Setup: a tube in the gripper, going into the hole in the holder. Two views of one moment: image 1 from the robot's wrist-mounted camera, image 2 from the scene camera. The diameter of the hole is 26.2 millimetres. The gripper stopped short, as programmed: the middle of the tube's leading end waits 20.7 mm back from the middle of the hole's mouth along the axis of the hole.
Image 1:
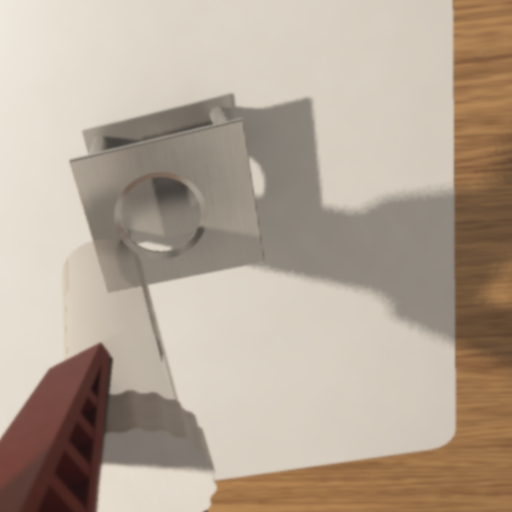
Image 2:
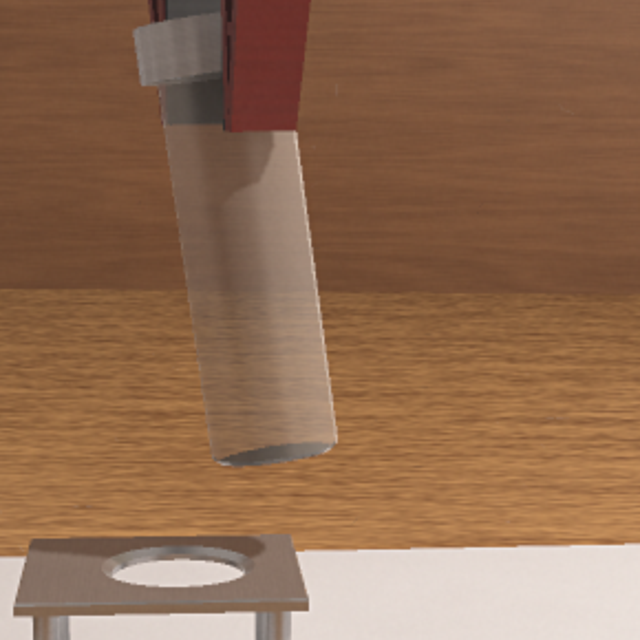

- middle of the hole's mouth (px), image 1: [160, 217]
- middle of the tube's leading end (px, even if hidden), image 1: [102, 275]
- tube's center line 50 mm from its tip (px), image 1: [116, 375]
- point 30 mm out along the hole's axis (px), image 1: [161, 256]
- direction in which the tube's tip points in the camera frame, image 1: [-0.08, -0.51, 0.86]
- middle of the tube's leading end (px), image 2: [275, 454]
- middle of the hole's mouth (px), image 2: [178, 565]
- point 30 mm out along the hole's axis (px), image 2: [176, 416]
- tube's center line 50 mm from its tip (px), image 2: [240, 203]
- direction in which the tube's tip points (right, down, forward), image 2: [0.14, 0.98, 0.15]
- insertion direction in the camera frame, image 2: [0.00, 0.98, 0.20]
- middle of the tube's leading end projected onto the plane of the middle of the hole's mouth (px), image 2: [275, 555]
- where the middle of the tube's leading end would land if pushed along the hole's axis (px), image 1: [107, 247]
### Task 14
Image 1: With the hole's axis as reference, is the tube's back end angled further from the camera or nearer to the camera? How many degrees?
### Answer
further, 1.1 degrees
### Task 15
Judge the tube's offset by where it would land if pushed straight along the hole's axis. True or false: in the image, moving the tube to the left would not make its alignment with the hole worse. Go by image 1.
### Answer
False
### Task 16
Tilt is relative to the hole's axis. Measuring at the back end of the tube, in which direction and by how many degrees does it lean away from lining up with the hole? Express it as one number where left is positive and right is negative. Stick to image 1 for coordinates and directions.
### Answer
-8.3°
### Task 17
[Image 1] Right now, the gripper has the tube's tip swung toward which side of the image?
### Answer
Left
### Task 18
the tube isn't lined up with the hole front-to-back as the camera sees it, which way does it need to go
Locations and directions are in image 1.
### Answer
forward, toward the camera
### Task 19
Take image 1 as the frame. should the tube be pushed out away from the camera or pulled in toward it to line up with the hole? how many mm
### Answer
pulled in toward the camera, 12.4 mm
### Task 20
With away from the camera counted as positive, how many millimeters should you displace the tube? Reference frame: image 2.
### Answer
-7.4 mm
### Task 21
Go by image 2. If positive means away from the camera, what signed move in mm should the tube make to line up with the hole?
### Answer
-7.4 mm
